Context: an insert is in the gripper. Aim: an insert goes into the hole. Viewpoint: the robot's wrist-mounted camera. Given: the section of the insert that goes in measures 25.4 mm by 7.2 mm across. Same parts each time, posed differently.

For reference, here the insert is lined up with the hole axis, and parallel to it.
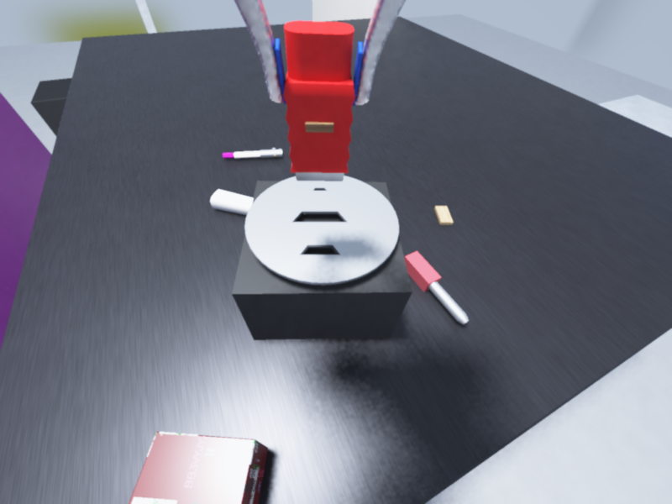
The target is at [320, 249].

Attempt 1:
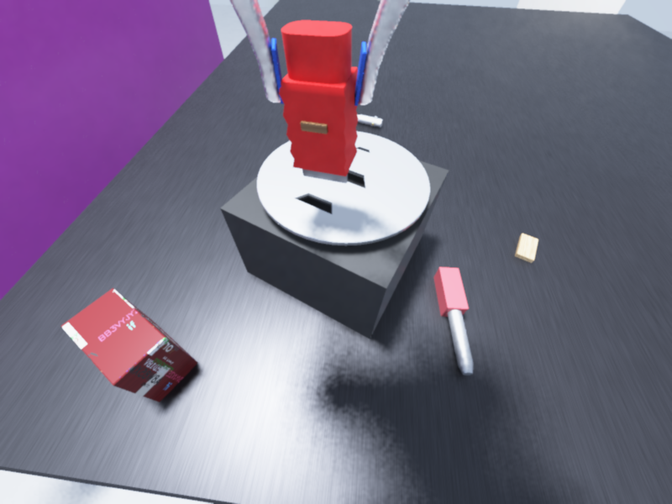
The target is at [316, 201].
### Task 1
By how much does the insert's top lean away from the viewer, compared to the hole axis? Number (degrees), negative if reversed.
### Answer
1
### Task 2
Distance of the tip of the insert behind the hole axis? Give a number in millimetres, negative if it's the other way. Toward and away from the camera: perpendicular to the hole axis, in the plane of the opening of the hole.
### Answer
-9
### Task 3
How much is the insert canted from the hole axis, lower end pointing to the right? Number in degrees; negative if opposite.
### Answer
3

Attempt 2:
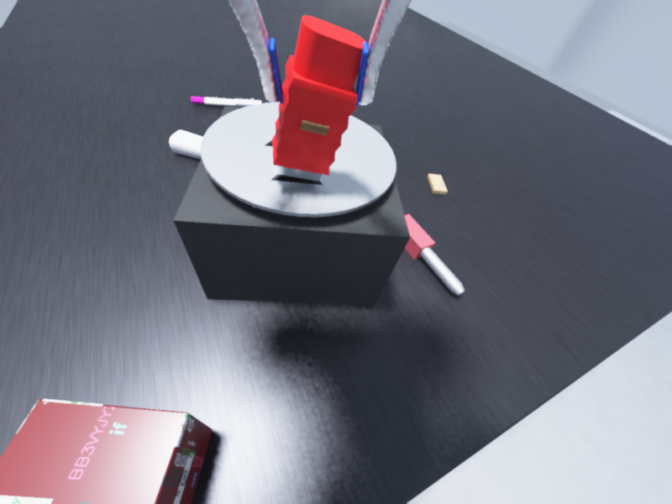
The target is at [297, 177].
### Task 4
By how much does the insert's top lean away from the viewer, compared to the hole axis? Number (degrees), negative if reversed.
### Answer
-1
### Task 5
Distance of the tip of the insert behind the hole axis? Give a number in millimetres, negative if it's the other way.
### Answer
-2
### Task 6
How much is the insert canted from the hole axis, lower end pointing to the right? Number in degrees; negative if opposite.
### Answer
-11

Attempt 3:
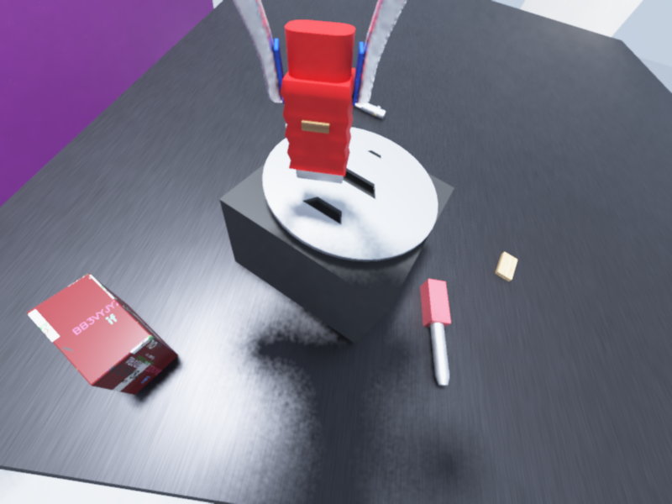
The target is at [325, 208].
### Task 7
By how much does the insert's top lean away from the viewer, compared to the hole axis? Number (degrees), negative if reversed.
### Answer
7
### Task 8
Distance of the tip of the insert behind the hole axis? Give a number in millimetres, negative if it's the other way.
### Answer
0
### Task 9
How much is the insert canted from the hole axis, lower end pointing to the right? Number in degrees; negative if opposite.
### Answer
9

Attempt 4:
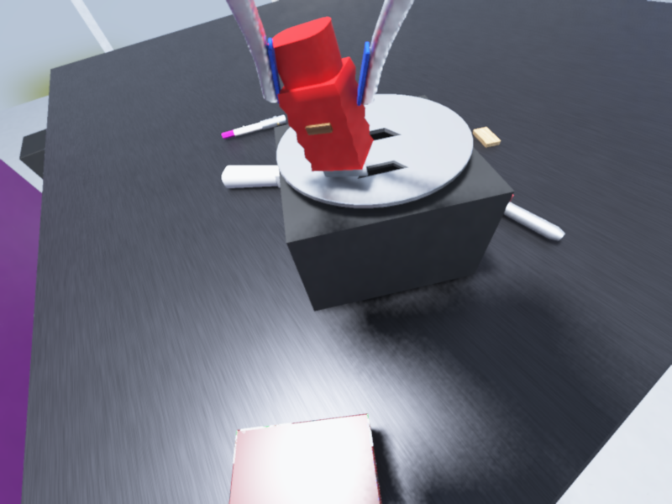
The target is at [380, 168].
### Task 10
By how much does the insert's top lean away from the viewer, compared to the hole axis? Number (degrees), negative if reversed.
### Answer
-2
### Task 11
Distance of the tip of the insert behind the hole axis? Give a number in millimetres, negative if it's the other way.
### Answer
-5
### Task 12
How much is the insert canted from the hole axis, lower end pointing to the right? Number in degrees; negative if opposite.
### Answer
11

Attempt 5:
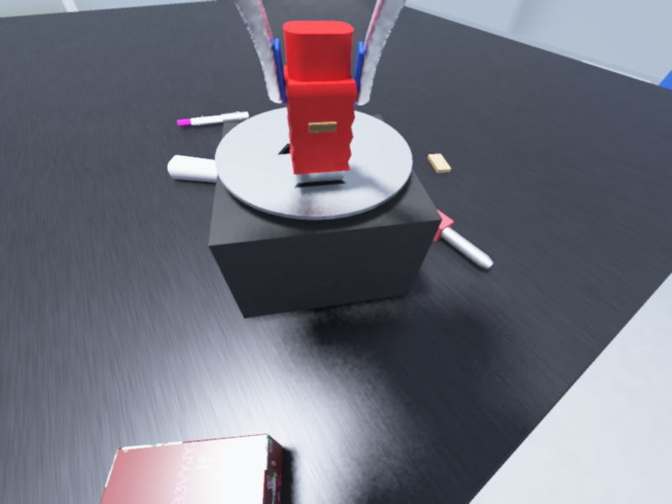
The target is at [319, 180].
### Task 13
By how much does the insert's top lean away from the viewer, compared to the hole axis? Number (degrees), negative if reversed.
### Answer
0
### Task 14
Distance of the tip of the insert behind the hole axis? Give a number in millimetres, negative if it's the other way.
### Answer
0
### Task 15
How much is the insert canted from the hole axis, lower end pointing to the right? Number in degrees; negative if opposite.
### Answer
0
